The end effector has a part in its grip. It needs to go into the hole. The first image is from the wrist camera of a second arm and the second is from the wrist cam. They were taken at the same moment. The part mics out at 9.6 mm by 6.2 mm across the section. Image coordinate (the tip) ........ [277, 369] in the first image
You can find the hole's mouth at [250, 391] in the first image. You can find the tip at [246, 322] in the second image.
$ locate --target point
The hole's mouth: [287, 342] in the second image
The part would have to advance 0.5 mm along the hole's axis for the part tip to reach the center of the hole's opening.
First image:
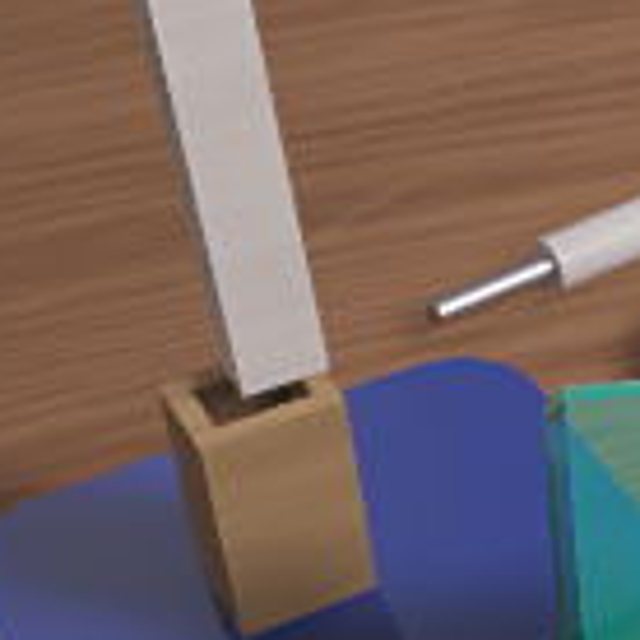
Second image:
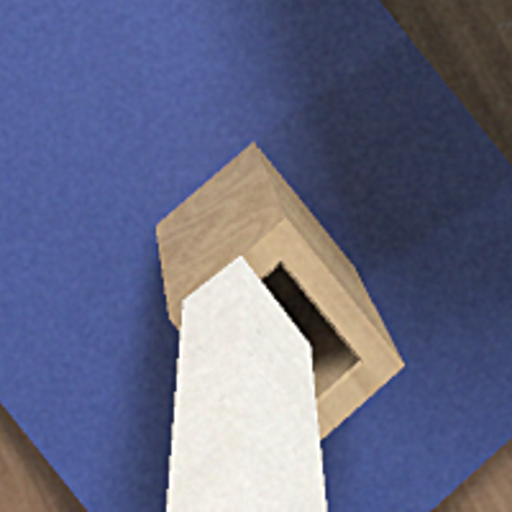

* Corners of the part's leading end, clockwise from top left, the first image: [224, 370], [309, 342], [329, 368], [244, 396]
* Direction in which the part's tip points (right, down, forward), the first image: [0.03, 0.79, 0.61]
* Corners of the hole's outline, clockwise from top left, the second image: [215, 322], [281, 264], [359, 362], [294, 420]
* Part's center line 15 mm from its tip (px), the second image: [247, 403]
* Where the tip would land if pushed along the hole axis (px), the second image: [246, 320]
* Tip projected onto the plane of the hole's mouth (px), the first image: [277, 372]
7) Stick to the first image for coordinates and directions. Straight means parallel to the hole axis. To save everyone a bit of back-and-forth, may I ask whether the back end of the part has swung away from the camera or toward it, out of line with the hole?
Away
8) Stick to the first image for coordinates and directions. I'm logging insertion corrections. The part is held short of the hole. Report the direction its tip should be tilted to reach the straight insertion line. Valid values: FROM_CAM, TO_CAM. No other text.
FROM_CAM
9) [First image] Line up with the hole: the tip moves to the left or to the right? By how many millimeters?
3.2 mm left
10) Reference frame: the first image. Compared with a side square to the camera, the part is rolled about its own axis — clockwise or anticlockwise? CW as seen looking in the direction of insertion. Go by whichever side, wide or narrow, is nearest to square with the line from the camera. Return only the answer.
Anticlockwise
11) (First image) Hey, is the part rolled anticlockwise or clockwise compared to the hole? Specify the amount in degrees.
1° clockwise
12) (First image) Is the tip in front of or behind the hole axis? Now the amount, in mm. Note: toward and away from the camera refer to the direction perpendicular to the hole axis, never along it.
2.5 mm behind
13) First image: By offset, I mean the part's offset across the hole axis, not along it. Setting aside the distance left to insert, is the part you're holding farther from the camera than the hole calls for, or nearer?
Farther
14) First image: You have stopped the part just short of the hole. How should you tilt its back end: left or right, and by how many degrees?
Right, 2°
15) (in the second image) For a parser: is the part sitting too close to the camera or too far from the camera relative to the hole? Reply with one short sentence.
It is too close to the camera.
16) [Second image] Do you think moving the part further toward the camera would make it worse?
Yes
